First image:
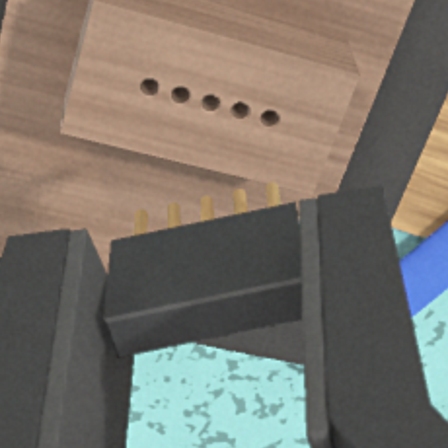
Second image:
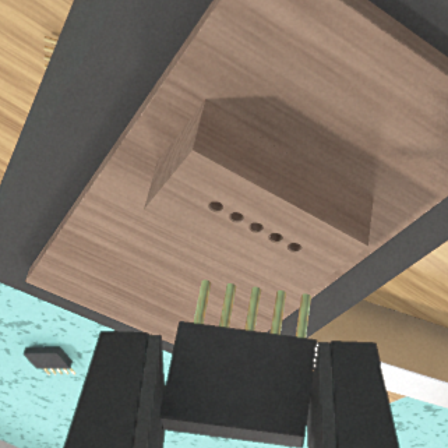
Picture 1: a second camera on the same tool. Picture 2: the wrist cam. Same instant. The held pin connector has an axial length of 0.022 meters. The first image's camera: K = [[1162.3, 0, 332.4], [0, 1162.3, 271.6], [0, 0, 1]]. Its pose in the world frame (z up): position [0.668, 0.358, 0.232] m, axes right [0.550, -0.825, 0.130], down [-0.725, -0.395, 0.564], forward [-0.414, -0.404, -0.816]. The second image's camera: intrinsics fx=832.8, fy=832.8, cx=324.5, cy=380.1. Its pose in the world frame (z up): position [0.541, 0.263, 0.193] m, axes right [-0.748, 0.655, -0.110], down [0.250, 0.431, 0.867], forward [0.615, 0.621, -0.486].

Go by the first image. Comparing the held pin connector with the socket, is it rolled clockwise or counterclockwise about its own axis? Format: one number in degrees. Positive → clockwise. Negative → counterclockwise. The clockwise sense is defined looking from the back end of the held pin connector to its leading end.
-30

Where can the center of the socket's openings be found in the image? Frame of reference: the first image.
(210, 103)

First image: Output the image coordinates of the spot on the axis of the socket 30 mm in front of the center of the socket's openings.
(224, 249)

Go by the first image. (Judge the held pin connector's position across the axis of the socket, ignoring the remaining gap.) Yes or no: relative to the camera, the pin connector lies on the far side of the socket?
Yes

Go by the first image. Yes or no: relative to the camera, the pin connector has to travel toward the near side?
Yes

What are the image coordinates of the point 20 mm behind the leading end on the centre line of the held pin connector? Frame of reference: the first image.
(211, 307)

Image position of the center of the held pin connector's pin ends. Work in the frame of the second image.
(256, 289)

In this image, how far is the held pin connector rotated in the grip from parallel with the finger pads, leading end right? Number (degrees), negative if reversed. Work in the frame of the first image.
-7

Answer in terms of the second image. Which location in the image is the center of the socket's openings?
(256, 228)

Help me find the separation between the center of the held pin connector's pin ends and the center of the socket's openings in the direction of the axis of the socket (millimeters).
14.0 mm

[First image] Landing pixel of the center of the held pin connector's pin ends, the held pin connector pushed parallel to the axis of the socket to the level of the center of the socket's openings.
(201, 138)

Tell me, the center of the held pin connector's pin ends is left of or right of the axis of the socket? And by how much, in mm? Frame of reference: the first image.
Left, 1.3 mm

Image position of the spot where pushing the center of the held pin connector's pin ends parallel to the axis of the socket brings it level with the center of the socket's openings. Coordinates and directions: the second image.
(270, 212)

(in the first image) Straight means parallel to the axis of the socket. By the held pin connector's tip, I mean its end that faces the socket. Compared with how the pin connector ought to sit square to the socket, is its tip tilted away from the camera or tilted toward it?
Away from the camera

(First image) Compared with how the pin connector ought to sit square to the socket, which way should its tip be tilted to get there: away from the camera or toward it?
Toward it

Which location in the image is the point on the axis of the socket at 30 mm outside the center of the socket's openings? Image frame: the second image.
(223, 401)

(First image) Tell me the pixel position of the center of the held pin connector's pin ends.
(206, 201)

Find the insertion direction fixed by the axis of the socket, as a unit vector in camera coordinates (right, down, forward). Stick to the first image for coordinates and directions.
[-0.13, -0.56, 0.82]

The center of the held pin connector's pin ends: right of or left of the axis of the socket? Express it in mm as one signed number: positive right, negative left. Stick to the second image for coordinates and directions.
1.6

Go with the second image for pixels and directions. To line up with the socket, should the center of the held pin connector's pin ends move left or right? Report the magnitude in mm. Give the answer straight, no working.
Left, 1.6 mm
